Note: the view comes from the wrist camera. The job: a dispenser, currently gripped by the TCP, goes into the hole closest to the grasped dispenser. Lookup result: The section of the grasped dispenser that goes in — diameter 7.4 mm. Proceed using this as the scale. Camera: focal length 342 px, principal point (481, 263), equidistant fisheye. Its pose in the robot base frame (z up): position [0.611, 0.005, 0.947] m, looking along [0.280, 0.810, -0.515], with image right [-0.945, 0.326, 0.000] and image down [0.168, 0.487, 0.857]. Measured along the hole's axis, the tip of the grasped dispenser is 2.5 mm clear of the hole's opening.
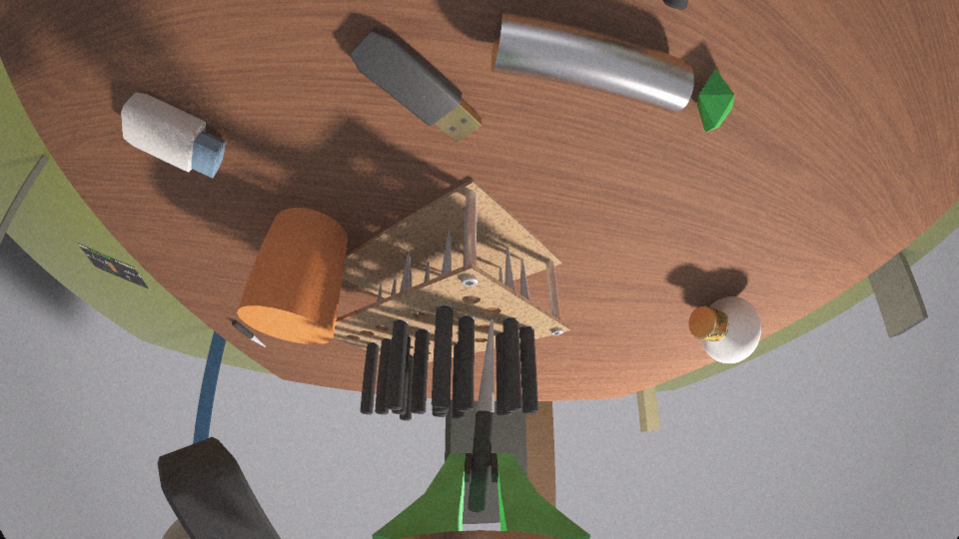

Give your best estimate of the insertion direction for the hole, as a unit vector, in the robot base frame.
[0.00, 0.00, -1.00]

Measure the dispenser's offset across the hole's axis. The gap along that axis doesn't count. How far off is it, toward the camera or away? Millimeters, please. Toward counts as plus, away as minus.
-5 mm

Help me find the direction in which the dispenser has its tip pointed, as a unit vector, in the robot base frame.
[-0.08, 0.00, -1.00]

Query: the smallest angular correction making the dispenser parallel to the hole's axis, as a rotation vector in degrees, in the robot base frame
[0, -5, 0]

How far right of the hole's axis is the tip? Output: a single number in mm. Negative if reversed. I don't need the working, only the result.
0

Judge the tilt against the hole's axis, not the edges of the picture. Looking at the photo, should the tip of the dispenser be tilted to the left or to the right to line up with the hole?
To the left.

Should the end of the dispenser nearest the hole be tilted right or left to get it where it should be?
left

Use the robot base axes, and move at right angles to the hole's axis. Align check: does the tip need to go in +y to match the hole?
no
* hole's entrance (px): (492, 311)
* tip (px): (491, 320)
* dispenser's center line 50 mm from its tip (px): (483, 431)
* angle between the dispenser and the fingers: 60.6 deg
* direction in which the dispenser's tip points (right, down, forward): [0.08, -0.87, 0.49]
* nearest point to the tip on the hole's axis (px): (492, 316)
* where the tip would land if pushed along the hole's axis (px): (491, 314)
